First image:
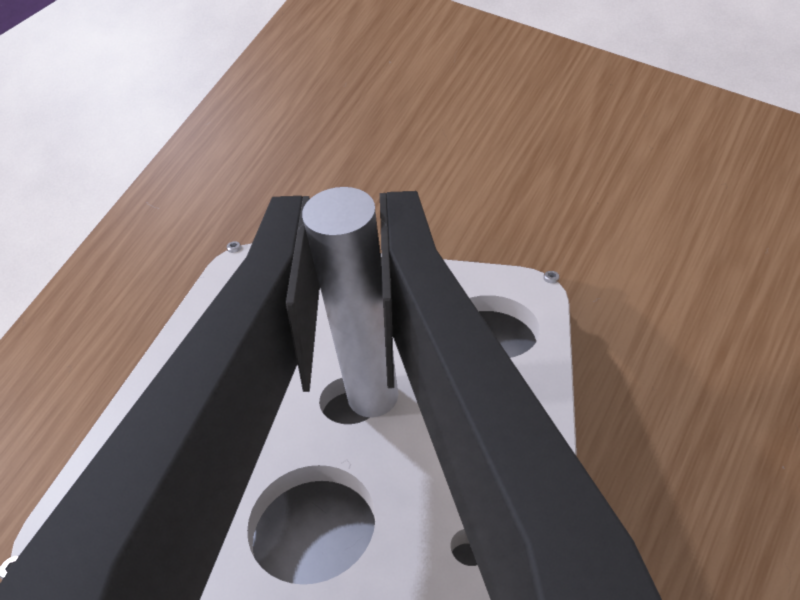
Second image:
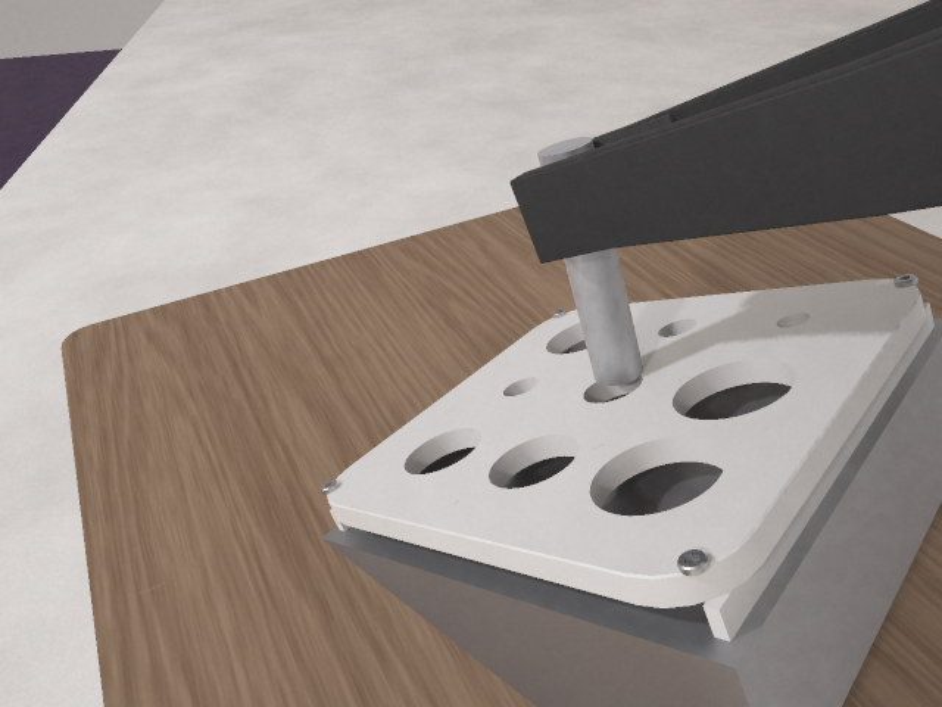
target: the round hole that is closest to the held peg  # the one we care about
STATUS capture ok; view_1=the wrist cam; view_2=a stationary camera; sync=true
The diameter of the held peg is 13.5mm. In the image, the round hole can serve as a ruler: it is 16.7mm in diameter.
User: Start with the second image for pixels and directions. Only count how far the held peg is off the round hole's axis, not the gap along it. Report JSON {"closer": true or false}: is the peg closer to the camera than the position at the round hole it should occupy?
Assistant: {"closer": false}

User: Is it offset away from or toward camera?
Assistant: Away

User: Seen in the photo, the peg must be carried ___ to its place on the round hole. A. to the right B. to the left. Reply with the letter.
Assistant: B

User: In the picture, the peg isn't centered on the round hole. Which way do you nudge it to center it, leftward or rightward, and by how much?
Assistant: Leftward, 3 mm

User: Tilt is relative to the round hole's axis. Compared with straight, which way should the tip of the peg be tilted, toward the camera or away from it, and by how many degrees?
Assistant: Toward the camera, 7°

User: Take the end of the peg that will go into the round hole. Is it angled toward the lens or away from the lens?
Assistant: Away from the lens

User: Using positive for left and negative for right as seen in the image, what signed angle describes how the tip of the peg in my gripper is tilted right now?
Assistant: 6°
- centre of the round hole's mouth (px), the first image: (350, 399)
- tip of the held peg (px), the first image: (373, 394)
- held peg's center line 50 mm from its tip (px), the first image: (348, 261)
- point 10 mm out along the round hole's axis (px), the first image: (347, 373)
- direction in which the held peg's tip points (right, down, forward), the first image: [0.07, 0.66, 0.75]
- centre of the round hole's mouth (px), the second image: (612, 387)
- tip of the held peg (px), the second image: (618, 372)
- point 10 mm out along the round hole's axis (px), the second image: (600, 354)
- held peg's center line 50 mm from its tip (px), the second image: (577, 200)
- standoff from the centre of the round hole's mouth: 1 mm
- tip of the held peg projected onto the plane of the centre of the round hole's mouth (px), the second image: (620, 376)
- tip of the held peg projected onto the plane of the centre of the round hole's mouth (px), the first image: (373, 397)
